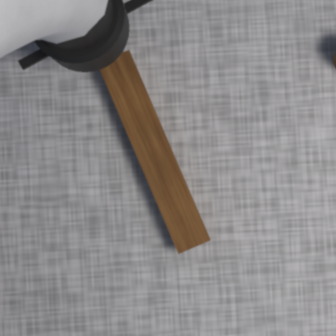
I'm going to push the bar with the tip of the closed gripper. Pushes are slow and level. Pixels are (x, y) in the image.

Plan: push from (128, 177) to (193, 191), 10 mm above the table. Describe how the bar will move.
It slides, and turns counterclockwise by about 20° (seen from above).

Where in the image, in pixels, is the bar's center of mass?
(154, 151)

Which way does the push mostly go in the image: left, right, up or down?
right
